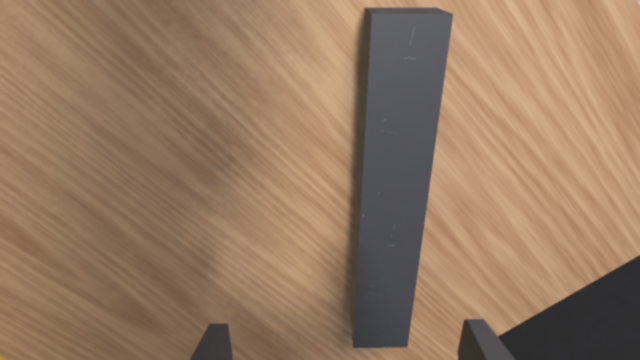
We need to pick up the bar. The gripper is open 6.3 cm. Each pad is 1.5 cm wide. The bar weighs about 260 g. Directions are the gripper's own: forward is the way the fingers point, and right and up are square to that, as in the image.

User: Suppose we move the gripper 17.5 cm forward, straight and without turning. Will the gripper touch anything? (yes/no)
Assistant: yes

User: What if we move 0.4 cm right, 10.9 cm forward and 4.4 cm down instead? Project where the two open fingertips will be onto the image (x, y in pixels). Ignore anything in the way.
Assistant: [279, 240] and [394, 239]
